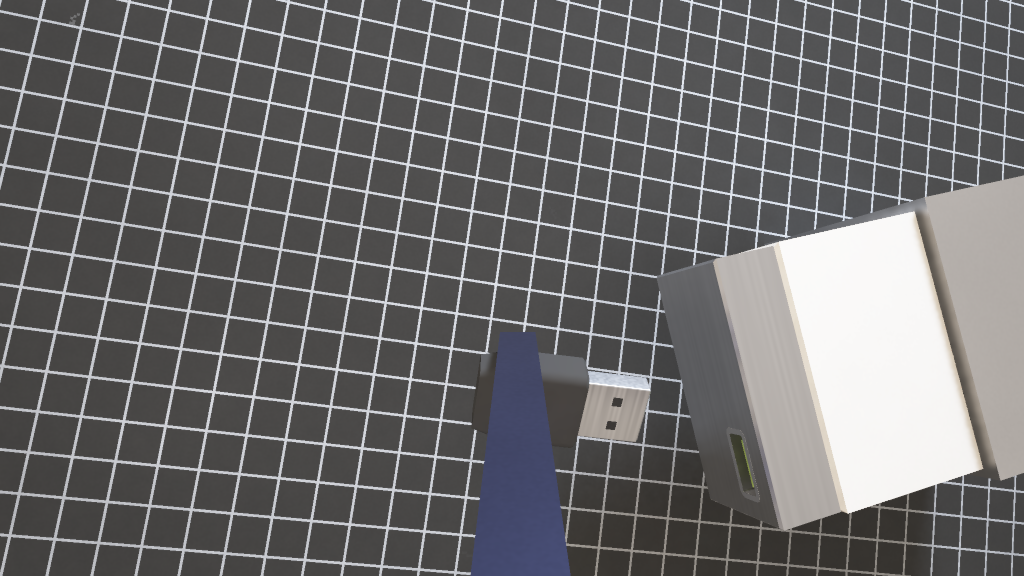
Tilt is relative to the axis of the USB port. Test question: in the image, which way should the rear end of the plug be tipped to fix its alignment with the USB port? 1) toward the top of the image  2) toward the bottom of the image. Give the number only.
2

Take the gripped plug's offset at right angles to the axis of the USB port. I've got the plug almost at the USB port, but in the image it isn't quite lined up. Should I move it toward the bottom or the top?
bottom

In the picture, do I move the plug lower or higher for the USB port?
Move it lower in the picture.

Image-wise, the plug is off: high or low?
High

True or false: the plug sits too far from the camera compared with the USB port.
False

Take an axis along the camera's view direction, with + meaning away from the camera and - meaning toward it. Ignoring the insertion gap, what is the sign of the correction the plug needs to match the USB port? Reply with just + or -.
+

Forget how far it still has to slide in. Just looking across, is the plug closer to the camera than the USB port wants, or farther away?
closer
